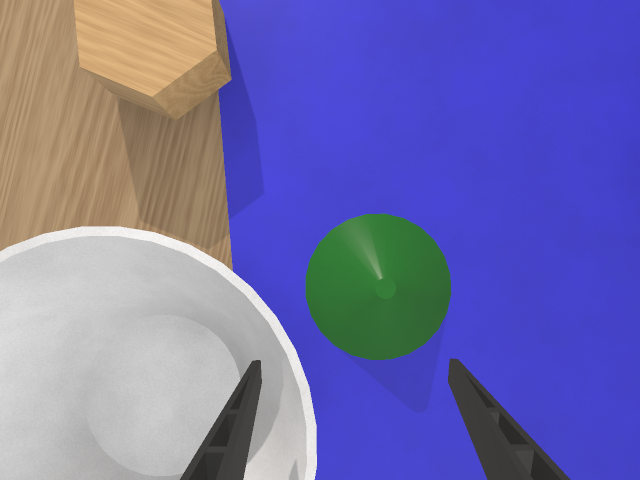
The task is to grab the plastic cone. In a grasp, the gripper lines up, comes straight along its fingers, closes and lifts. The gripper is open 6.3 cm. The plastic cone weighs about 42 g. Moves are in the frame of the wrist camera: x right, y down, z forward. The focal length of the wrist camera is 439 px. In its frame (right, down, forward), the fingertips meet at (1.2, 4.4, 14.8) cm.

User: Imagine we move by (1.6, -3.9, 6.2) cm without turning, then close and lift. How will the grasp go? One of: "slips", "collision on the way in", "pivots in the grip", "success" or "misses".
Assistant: slips

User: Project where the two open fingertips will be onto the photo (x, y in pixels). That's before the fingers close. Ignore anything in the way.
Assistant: (312, 250) and (444, 249)

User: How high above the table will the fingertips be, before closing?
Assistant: 1.7 cm

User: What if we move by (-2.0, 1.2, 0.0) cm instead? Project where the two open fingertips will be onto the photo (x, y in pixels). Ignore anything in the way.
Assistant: (200, 406) and (387, 405)

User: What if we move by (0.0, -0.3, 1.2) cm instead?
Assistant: (265, 352) and (439, 351)
